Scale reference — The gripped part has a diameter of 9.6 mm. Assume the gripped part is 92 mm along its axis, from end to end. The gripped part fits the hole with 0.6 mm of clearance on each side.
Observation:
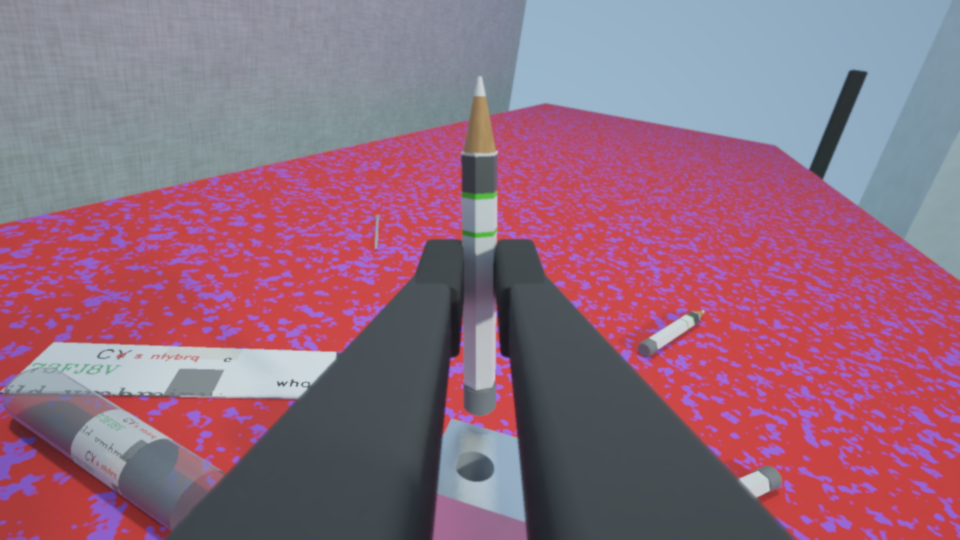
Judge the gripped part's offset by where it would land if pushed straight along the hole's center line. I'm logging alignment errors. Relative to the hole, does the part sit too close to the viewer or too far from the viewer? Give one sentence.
It sits too far from the viewer.

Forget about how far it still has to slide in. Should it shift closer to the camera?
Yes

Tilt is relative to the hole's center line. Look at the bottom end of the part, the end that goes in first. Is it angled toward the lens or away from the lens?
toward

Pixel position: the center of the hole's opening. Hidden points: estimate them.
(474, 466)

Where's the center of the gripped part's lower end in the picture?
(479, 408)

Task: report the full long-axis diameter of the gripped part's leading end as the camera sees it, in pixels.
25

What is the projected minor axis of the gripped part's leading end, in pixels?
15

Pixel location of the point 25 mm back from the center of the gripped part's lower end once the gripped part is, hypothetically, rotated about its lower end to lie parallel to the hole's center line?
(492, 336)

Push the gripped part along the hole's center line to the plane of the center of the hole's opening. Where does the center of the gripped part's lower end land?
(477, 422)
